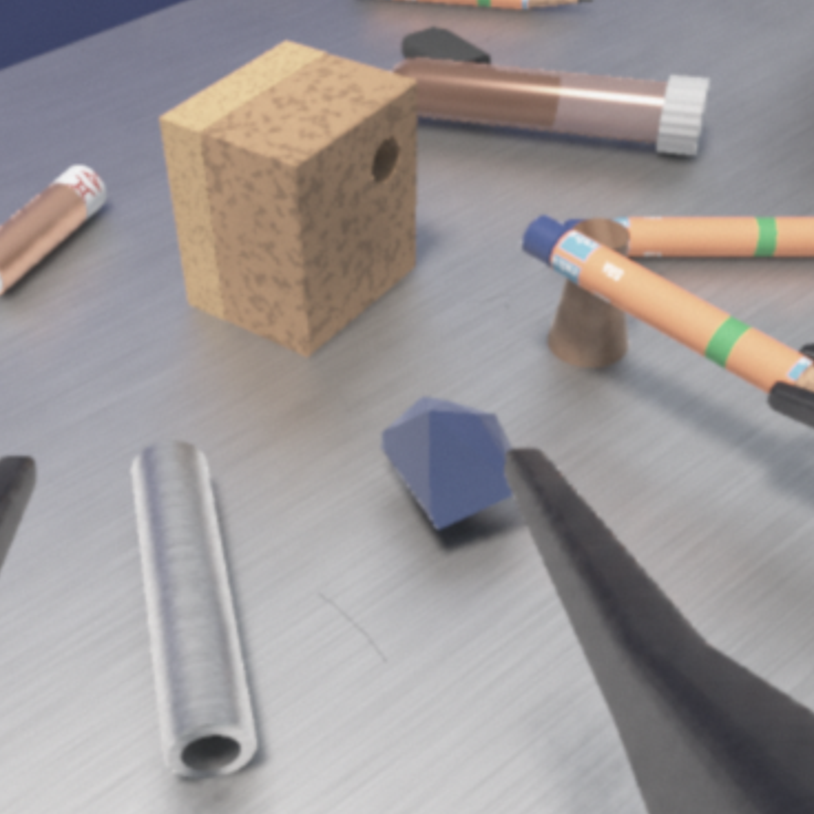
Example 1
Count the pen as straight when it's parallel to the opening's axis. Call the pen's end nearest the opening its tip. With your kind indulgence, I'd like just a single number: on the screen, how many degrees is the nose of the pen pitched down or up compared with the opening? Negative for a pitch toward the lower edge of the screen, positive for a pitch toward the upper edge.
+9°
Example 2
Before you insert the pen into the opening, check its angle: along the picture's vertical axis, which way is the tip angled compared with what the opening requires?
Up
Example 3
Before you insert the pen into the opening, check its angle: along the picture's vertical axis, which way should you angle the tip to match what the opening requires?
Down
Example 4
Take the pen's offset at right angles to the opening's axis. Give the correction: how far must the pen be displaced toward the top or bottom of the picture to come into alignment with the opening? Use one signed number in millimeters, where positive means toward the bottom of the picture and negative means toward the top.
-5 mm
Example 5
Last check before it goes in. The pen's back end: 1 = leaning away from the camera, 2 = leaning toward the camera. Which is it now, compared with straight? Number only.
2
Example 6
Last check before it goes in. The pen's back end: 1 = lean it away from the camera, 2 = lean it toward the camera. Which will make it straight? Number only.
1
